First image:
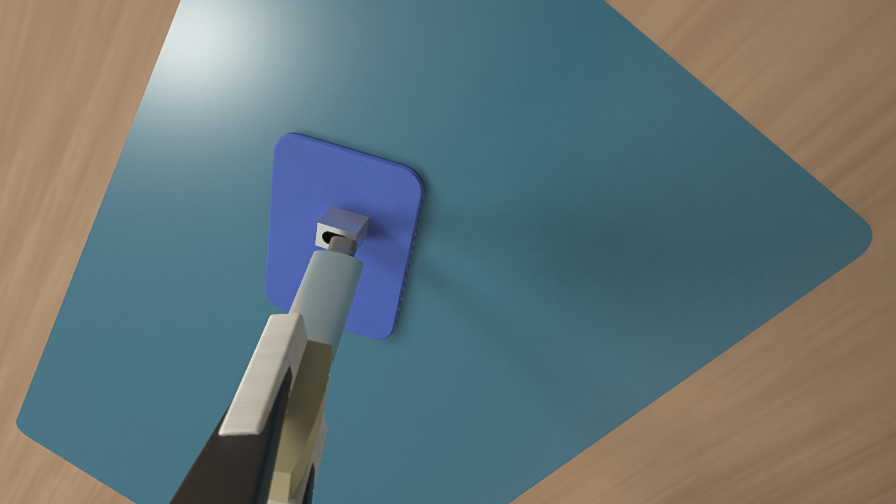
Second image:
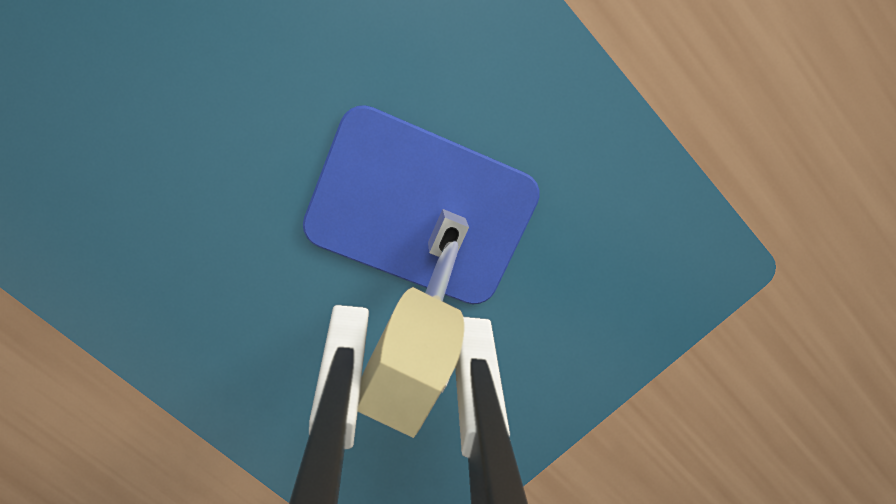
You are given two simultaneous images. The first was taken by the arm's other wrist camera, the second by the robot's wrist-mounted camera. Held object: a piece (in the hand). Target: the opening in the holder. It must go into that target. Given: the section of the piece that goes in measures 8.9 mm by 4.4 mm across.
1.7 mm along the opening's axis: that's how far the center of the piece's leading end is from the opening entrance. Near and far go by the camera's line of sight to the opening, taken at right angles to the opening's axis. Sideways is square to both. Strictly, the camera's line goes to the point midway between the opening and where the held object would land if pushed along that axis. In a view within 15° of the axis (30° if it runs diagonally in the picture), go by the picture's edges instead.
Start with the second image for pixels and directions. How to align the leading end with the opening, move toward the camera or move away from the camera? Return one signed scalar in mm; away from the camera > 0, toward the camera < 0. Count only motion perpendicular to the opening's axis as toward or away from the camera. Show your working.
The second image: leading end at (448, 252), opening at (449, 240)
The first image: leading end at (344, 242), opening at (335, 239)
Let g be the gap along the axis, d the offset away from the second image's camera, and s the offset to the right in the second image
s ≈ -1.2 mm
In the second image it looks 4.1 mm out along the axis: 0.29 g + 0.96 d + 0.01 s = 4.1
In the first image it looks -1.2 mm out along the axis: 0.6 g - 0.71 d - 0.37 s = -1.2
Solving: g = 1.7 mm, d = 3.8 mm
Answer: -3.8
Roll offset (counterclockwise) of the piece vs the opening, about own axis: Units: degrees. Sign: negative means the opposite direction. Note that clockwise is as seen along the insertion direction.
-2
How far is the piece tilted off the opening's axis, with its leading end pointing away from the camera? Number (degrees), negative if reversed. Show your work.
Leading end at (448, 252)
50 mm back along its center line: (424, 323)
If it were straight, that would be at (462, 310)
The difference has a component of 5.1 px away from the camera
At about 3.52 px/mm, that's 5.1 / 3.52 = 1.4 mm
Its tail end leans asin(1.4 / 50) = 2° that way, so its leading end points toward the camera
Answer: -2
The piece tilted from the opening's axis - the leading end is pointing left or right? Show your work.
Leading end at (448, 252)
50 mm back along its center line: (424, 323)
If it were straight, that would be at (462, 310)
The difference has a component of 41.0 px left
At about 3.82 px/mm, that's 41.0 / 3.82 = 10.7 mm
Its tail end leans asin(10.7 / 50) = 12° that way, so its leading end points right
Answer: Right
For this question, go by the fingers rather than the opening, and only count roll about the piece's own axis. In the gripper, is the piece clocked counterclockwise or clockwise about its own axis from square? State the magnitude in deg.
17° clockwise
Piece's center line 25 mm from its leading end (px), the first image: (325, 296)
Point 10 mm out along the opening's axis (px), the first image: (323, 254)
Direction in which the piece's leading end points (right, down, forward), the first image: [0.10, -0.65, 0.76]
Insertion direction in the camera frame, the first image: [0.22, -0.49, 0.85]
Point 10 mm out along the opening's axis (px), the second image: (451, 248)
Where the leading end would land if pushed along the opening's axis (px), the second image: (448, 251)
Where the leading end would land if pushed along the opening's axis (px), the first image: (346, 239)
